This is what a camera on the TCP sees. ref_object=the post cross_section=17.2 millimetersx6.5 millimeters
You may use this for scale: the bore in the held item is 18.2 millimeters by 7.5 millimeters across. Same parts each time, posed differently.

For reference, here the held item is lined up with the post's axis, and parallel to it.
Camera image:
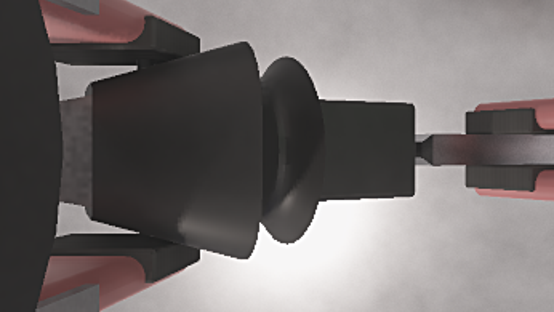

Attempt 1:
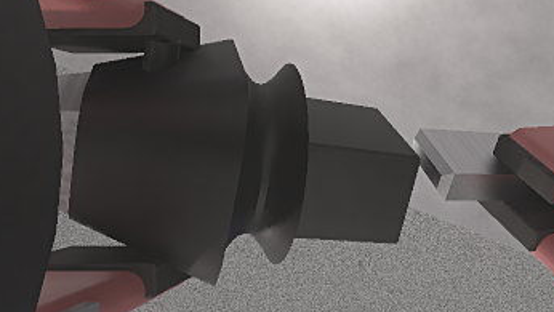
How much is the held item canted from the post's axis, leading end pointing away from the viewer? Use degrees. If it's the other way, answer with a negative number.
-4.0
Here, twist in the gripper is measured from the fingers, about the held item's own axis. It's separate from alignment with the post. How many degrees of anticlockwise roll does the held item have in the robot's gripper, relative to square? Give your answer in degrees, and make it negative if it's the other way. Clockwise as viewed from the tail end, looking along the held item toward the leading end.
-22.3
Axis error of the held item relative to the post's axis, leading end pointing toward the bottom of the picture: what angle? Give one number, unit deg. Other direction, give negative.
4.6
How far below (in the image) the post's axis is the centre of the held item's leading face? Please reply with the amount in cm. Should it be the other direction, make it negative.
0.19
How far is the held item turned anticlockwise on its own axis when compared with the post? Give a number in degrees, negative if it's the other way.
9.2
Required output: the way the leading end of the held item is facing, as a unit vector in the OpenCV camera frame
[0.90, 0.12, 0.42]

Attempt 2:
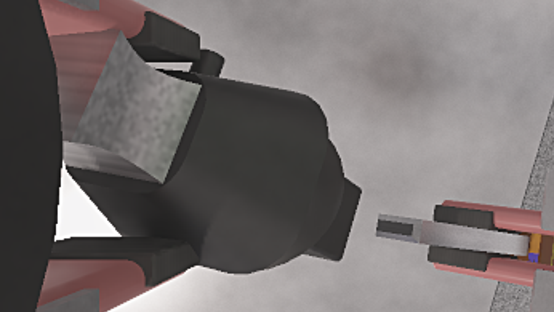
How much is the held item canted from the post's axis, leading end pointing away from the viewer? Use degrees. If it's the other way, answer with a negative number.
18.8
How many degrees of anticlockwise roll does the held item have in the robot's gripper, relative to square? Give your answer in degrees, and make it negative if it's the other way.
-7.3
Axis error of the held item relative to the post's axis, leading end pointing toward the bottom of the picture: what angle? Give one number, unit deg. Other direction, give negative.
11.4
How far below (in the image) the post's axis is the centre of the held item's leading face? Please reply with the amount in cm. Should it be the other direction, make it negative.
0.01
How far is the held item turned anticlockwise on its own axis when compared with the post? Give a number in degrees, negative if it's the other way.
0.0
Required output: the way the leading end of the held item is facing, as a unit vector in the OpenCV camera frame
[0.34, 0.37, 0.86]

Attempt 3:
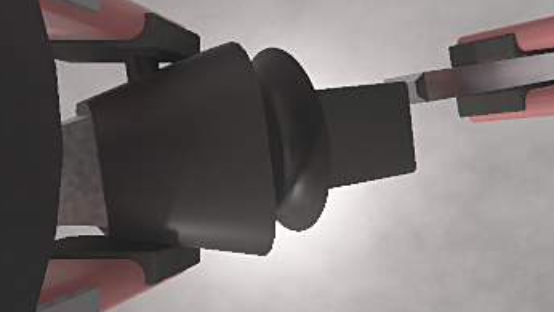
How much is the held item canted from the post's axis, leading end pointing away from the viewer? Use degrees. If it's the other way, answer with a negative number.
0.1
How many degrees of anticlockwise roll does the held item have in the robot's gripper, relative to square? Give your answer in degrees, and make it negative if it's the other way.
-2.3
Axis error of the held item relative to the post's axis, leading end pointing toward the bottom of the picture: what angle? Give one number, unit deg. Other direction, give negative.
2.5
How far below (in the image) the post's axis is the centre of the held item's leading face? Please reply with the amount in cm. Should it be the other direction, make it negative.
0.66
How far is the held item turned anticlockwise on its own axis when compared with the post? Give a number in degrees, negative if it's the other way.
-2.5
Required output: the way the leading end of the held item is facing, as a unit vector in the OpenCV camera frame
[0.82, -0.14, 0.55]

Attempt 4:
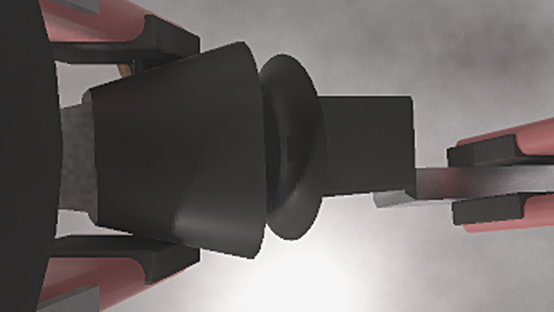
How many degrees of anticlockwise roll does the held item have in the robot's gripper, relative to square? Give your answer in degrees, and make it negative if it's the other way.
0.0
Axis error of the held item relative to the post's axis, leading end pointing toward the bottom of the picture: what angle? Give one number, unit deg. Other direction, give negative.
-2.7
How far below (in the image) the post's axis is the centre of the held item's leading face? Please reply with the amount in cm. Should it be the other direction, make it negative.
-0.96
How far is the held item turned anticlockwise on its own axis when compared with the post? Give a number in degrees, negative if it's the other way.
-9.3
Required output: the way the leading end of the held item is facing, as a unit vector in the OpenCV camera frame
[0.85, -0.05, 0.53]

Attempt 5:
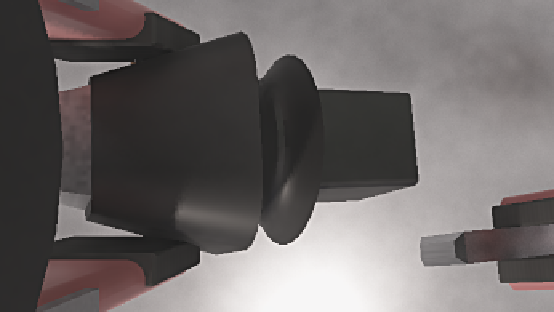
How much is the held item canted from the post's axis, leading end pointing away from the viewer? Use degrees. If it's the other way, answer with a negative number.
-0.4
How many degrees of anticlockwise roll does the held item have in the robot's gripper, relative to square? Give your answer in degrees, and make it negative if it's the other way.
10.2
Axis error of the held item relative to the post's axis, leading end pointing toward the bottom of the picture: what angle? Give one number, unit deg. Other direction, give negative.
0.0
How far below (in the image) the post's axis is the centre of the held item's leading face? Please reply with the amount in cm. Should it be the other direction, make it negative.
-2.13
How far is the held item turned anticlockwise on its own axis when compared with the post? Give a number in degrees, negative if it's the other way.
-0.2
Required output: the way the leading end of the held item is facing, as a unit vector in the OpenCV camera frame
[0.86, 0.00, 0.51]

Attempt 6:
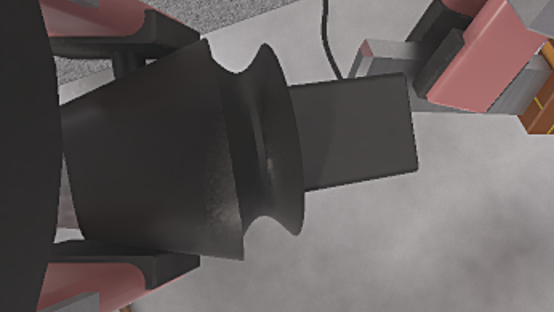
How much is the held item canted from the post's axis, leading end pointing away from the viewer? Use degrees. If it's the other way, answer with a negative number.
-8.6
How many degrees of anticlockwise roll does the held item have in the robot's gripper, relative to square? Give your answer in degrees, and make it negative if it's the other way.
-0.7
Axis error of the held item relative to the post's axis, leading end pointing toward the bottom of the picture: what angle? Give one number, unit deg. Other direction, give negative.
-9.8
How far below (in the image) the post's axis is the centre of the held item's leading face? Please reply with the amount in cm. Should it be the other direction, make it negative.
1.02
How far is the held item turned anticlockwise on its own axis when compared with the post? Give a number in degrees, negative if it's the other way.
-41.9
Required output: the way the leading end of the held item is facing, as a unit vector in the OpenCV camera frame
[0.92, -0.16, 0.36]

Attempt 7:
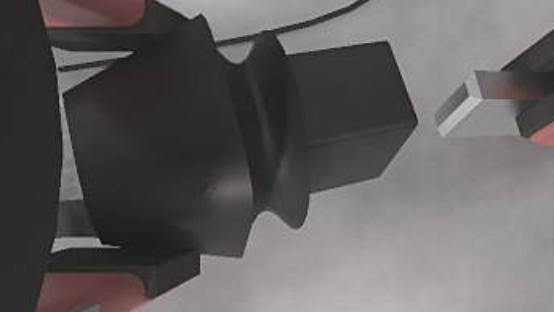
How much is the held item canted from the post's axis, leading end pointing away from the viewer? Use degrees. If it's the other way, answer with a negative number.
-4.1
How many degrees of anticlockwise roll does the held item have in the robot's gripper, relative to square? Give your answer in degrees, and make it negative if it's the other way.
23.1
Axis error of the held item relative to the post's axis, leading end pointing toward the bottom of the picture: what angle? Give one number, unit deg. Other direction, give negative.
-9.6
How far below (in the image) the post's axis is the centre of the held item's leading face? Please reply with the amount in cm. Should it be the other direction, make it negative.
0.15
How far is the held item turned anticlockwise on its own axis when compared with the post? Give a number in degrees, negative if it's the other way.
-1.0
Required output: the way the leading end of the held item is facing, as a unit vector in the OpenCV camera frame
[0.89, -0.20, 0.42]
